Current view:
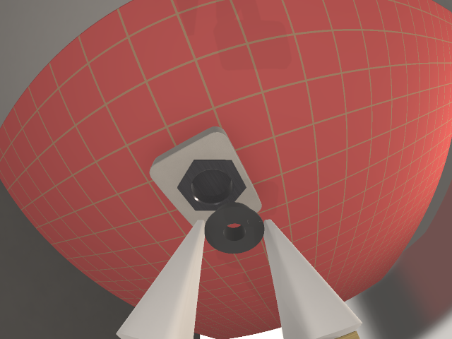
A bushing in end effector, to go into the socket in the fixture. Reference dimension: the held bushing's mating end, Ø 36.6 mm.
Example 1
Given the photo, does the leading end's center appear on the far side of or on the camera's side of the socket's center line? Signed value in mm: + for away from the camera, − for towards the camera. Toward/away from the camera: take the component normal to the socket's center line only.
15.2

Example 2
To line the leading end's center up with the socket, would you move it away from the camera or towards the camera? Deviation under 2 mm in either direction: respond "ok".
towards

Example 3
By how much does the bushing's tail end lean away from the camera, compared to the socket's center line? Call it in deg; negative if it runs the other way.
-11

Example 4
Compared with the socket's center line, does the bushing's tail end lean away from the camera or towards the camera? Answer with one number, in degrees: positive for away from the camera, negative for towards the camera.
-11
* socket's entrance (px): (212, 188)
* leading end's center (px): (233, 219)
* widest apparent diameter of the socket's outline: 41 px
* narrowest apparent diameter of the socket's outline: 34 px
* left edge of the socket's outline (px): (191, 191)
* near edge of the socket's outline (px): (209, 170)
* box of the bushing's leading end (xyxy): [213, 202, 253, 235]
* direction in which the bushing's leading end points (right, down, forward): [0.00, -0.32, 0.95]
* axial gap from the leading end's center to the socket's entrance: 32.2 mm
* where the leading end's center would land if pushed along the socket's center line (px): (229, 197)
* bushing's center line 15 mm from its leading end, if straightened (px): (236, 232)
